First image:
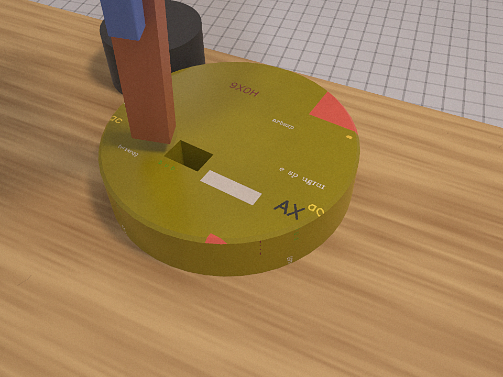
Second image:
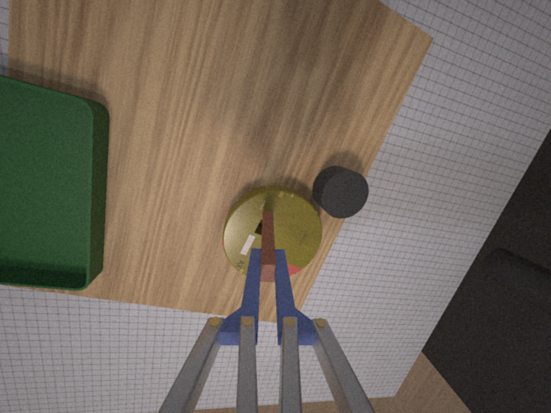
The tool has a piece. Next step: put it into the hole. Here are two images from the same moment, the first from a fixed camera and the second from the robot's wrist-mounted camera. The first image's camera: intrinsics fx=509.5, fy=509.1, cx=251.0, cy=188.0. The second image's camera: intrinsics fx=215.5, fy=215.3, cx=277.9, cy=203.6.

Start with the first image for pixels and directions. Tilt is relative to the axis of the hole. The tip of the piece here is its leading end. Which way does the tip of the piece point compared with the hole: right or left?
Left

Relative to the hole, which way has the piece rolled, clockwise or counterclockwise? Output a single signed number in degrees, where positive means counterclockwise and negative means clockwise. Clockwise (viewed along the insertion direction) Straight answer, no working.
+23

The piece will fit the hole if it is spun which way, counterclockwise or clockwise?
clockwise

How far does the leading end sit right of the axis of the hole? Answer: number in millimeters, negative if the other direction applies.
-11.9

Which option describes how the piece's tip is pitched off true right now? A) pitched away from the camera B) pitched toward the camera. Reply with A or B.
A

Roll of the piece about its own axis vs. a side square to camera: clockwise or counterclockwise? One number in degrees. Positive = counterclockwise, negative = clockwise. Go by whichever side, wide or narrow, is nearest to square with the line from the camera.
-21

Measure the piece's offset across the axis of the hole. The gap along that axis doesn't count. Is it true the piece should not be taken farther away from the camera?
Yes

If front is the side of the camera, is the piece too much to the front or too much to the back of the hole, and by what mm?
Too much to the back, 8.4 mm.
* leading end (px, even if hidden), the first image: (154, 132)
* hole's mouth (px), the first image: (188, 155)
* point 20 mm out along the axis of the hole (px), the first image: (183, 117)
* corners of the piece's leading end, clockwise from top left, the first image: (139, 121), (174, 127), (169, 143), (133, 138)
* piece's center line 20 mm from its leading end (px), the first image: (149, 97)
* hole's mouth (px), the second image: (262, 227)
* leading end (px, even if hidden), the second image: (267, 217)
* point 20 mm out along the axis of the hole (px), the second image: (264, 237)
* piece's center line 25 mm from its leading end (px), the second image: (267, 231)
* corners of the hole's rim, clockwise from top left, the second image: (261, 219), (270, 222), (263, 236), (254, 232)
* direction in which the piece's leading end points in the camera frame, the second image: [-0.05, -0.42, 0.91]
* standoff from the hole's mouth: 7.2 mm
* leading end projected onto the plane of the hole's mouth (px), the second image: (266, 215)
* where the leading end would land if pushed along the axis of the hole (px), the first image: (156, 145)

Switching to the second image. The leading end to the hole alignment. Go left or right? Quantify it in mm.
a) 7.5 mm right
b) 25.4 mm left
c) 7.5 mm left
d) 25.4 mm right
c
